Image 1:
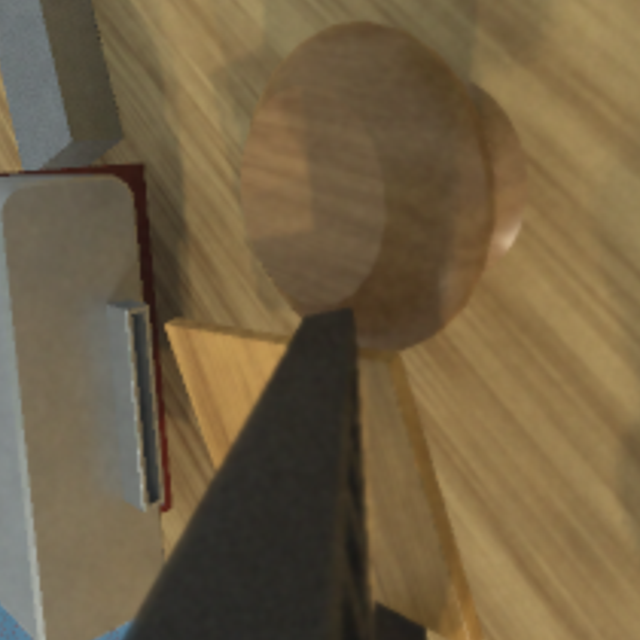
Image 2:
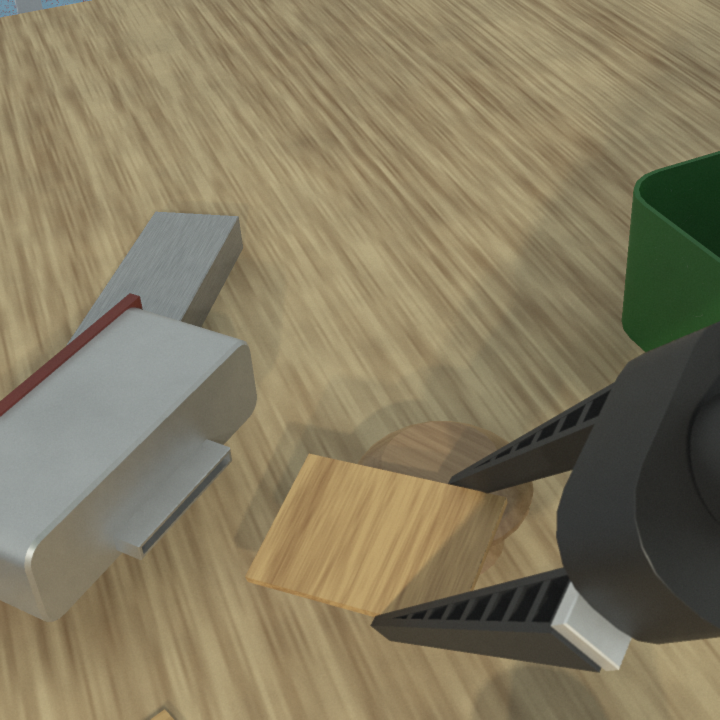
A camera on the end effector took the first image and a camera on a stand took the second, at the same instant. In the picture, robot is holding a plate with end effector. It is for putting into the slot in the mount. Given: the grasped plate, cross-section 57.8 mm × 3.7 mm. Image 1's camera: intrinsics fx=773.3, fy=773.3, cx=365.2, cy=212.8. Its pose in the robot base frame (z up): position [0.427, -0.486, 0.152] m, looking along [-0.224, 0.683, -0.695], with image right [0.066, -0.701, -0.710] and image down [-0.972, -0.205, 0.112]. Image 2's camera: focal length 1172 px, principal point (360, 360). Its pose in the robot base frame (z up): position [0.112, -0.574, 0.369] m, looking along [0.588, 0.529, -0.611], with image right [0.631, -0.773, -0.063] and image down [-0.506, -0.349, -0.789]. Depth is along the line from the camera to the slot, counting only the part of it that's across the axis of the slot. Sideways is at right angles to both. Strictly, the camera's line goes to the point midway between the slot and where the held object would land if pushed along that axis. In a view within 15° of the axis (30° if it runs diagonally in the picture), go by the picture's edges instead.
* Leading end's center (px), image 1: (206, 424)
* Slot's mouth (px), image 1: (146, 408)
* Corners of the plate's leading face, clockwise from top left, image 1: (163, 324), (176, 317), (246, 517), (235, 525)
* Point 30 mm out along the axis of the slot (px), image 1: (202, 433)
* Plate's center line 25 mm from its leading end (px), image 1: (259, 443)
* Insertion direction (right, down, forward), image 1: [-0.70, -0.04, 0.71]
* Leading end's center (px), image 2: (279, 515)
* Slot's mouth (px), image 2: (187, 501)
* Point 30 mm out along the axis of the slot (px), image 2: (250, 525)
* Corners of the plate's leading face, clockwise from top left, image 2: (308, 453), (310, 458), (247, 581), (244, 576)
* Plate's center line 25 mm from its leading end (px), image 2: (337, 529)
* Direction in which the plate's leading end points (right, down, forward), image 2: [-0.90, -0.16, 0.41]
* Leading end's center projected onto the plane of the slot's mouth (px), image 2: (195, 484)
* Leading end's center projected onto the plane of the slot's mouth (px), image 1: (131, 392)
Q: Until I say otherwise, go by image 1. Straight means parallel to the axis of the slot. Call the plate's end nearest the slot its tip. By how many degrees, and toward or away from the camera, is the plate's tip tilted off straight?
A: 6 degrees, away from the camera.
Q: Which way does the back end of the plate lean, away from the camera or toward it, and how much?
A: Toward the camera, 6 degrees.
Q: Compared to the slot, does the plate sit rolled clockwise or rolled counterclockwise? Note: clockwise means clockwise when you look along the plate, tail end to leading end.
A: Counterclockwise
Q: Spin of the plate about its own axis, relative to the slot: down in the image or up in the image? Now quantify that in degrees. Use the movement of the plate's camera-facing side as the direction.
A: 13 degrees down
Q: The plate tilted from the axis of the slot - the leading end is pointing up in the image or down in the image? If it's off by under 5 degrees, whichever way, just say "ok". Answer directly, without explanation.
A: ok
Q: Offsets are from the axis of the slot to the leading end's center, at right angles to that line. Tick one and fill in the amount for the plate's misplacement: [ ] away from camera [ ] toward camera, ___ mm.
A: Toward camera, 7.1 mm
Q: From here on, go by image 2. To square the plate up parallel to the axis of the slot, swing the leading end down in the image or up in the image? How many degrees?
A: 6 degrees up
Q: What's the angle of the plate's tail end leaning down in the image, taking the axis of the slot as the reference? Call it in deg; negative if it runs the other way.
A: -6
